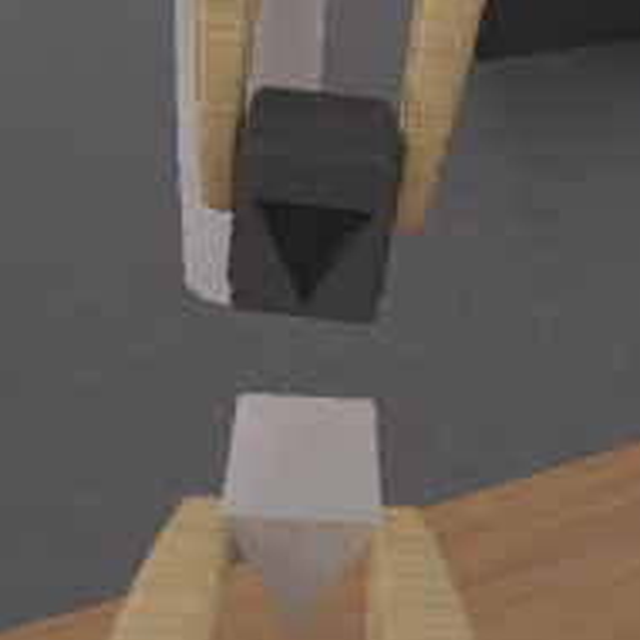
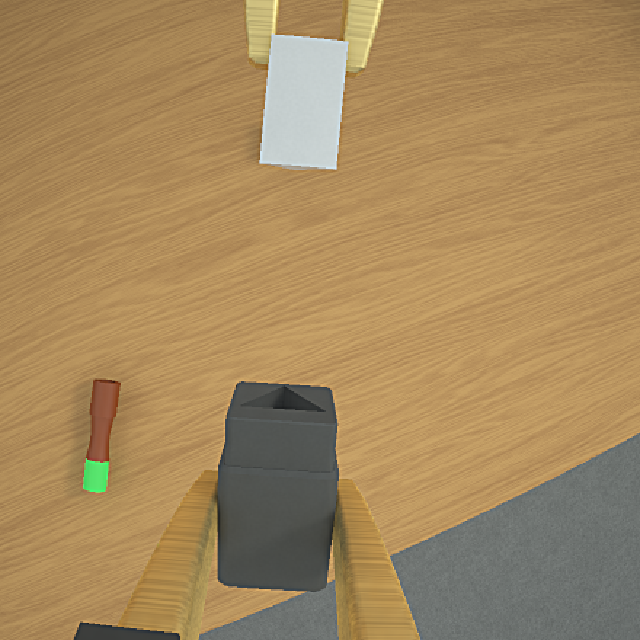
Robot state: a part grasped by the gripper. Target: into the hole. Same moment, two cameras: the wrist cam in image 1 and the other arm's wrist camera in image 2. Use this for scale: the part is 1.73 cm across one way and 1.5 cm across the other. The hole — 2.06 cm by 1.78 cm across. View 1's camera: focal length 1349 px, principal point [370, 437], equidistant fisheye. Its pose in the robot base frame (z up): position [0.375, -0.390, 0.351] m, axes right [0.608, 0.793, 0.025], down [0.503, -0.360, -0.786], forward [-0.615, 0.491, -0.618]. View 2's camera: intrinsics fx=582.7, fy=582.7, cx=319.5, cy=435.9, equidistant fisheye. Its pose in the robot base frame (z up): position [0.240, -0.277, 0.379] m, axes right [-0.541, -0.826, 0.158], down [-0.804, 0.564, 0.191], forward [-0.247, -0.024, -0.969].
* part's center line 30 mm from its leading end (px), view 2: [307, 47]
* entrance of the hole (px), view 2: [283, 400]
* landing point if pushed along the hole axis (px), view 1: [312, 284]

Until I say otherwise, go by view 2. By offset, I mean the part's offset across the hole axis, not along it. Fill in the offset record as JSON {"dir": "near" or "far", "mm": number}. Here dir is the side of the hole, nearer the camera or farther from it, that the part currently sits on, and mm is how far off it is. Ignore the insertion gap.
{"dir": "far", "mm": 7.8}

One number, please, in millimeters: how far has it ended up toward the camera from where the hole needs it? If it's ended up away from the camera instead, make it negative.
-7.8 mm
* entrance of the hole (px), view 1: [311, 239]
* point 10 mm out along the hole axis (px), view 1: [310, 259]
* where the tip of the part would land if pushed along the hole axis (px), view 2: [279, 390]

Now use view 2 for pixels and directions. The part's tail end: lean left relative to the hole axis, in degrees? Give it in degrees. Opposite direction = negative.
0.0
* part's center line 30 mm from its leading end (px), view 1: [299, 553]
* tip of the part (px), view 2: [296, 167]
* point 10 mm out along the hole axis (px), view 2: [286, 360]
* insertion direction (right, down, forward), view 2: [-0.09, 0.92, 0.37]

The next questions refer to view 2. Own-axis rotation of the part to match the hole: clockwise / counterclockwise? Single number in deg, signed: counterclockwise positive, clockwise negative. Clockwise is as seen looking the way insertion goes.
-3.5

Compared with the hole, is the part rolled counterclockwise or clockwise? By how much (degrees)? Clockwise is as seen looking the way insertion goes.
counterclockwise, 3.5 degrees
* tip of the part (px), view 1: [304, 431]
